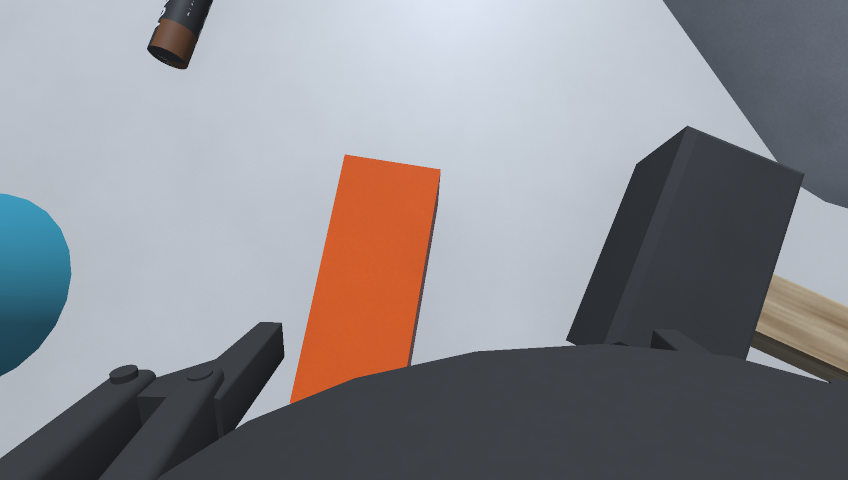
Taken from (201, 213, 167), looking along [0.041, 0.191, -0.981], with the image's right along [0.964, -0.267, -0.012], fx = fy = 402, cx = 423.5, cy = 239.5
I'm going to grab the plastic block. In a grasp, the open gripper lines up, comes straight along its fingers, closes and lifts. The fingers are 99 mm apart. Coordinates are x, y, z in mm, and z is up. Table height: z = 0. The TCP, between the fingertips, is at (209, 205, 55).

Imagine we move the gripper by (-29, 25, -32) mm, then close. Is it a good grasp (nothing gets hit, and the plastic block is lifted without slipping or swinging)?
Yes.

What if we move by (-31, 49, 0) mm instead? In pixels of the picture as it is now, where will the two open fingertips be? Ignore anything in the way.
(146, 201) and (485, 206)

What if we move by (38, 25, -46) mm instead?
(403, 246) and (653, 250)
